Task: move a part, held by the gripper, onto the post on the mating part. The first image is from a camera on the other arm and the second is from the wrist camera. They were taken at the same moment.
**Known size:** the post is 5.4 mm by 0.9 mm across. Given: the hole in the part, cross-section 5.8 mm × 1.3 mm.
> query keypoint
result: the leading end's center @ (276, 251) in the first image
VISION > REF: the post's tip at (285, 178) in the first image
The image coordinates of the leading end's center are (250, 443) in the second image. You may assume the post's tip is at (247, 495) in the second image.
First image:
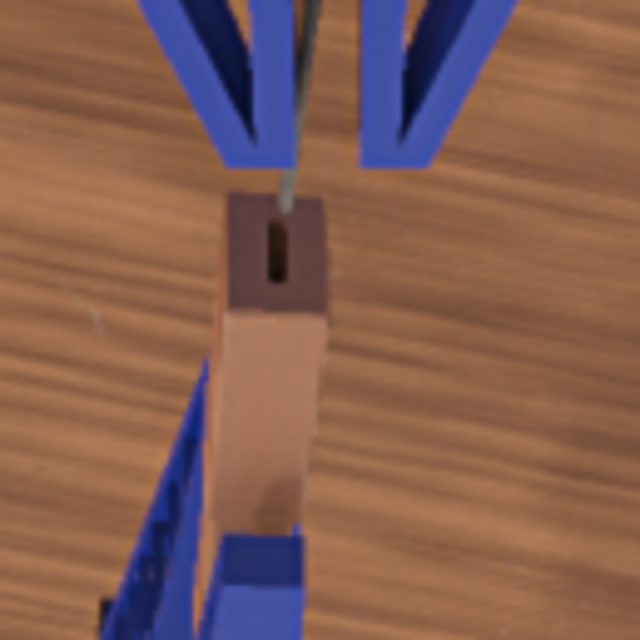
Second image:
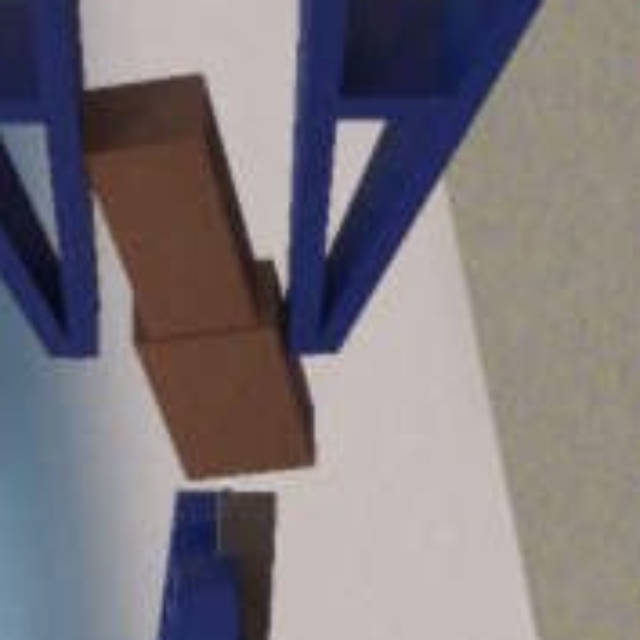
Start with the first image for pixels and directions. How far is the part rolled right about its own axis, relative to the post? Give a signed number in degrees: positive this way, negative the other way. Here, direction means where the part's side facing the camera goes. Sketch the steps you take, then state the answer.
Across its leading end, its midline runs from (224, 248) to (329, 254)
Matched to the post, that would run from (224, 248) to (329, 254)
So it's rolled about 0°
=> 0

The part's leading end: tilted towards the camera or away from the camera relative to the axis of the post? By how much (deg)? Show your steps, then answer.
Leading end at (276, 251)
20 mm back along its center line: (253, 455)
If it were straight, that would be at (254, 410)
The difference has a component of 47.6 px towards the camera
At about 12.42 px/mm, that's 47.6 / 12.42 = 3.8 mm
Its back end leans asin(3.8 / 20) = 11° that way, so its leading end points away from the camera
=> 11° away

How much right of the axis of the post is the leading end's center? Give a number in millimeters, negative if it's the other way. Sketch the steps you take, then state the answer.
Leading end at (276, 251), post at (285, 178)
Gap along the axis ≈ 8.3 mm
Pushed straight on, it lands at (287, 176)
Its miss has a component of 1.8 px right
Scale that way ≈ 16.31 px/mm
Offset = 1.8 / 16.31 = 0.1 mm
=> 0.1
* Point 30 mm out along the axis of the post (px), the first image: (251, 424)
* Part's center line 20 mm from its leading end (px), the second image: (204, 304)
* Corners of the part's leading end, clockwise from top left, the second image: (185, 418), (313, 402), (317, 468), (186, 484)
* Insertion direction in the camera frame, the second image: [-0.01, 0.52, 0.85]
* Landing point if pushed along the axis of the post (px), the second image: (248, 494)

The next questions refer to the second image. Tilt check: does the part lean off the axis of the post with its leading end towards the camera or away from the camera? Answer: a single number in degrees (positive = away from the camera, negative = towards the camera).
1

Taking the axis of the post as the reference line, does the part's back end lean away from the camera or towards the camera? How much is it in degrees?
1° towards
